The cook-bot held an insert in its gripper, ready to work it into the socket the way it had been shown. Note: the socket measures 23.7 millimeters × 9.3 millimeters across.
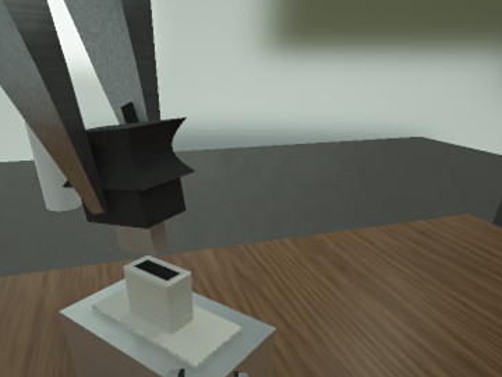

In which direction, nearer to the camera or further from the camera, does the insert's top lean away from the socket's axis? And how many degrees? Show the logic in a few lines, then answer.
If it were straight, the insert would be seen about 65° from end-on
It's seen about 71° from end-on
Its top leans 71 - 65 = 6° further from the camera, so its bottom points nearer to the camera
Final answer: 6° further

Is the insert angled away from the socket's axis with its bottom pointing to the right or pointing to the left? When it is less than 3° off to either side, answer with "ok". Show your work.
Bottom at [144, 249]
50 mm back along its center line: [116, 133]
If it were straight, that would be at [130, 133]
The difference has a component of 14.1 px to the left
At about 2.6 px/mm, that's 14.1 / 2.6 = 5.4 mm
Its top leans asin(5.4 / 50) = 6° that way, so its bottom points to the right
Final answer: Right

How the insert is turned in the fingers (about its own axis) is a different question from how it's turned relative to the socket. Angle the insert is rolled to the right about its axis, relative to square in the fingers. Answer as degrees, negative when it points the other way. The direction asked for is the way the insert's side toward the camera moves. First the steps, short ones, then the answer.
Across its bottom, its midline runs from [137, 252] to [150, 246]
Square in the fingers, that would run from [137, 252] to [150, 246]
So it's rolled about 0°
Final answer: 0

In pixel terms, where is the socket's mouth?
[156, 269]

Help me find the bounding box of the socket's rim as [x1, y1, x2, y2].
[133, 259, 181, 281]

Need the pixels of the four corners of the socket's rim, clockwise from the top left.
[133, 266], [147, 259], [181, 273], [167, 281]

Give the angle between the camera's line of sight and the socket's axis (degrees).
62

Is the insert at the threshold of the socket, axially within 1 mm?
No

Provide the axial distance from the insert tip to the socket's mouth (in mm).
13.5

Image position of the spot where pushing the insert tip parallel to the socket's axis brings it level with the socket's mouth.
[147, 274]
